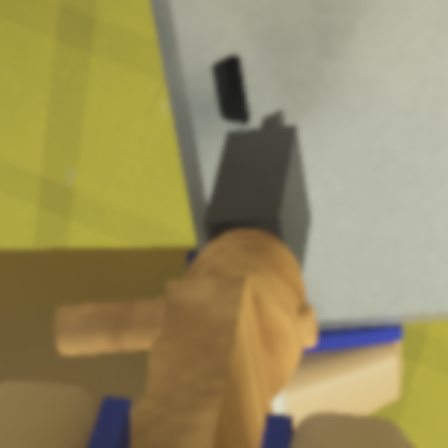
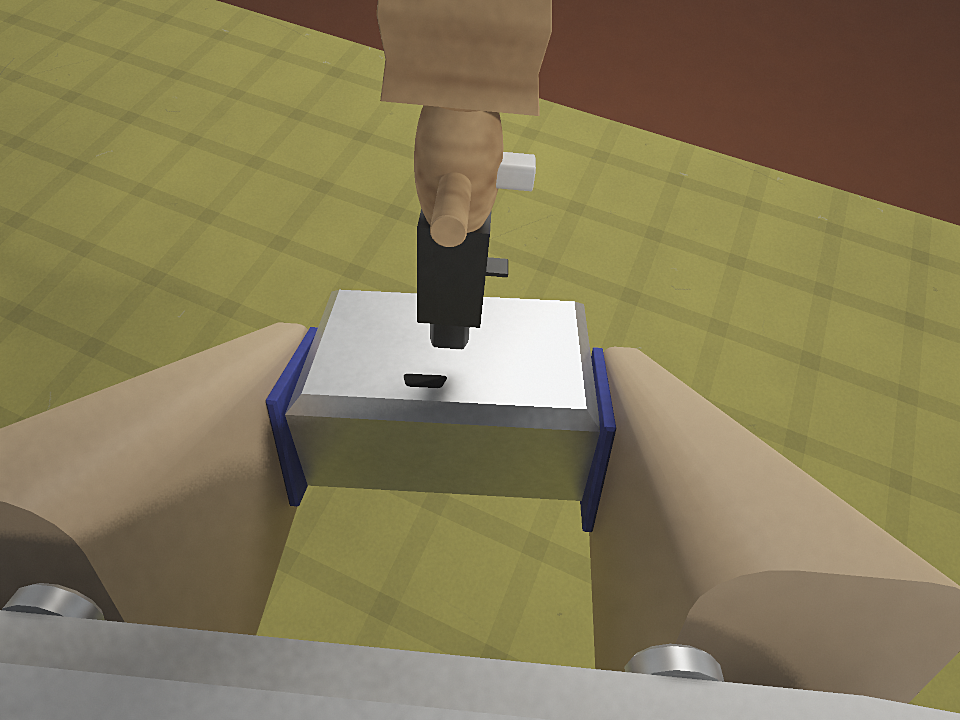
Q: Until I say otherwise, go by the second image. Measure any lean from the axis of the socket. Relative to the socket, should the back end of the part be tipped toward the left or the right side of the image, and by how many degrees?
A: Toward the left side, 3 degrees
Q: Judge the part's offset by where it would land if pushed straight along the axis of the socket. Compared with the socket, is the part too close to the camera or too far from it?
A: Too far
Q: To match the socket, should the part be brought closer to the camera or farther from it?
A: Closer
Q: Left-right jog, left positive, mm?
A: 3.0 mm
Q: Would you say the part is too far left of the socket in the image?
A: No
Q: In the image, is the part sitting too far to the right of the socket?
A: Yes
